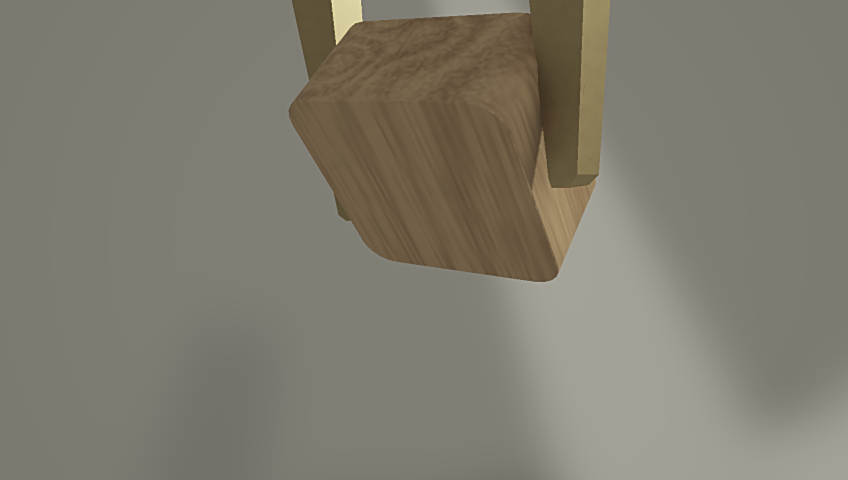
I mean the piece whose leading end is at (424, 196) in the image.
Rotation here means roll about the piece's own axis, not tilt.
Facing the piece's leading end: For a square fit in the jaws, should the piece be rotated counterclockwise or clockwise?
counterclockwise
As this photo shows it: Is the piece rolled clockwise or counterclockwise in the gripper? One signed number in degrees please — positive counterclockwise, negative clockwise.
-18
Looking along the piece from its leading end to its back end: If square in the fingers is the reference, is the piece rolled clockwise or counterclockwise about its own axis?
clockwise
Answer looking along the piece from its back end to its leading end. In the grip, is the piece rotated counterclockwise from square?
yes
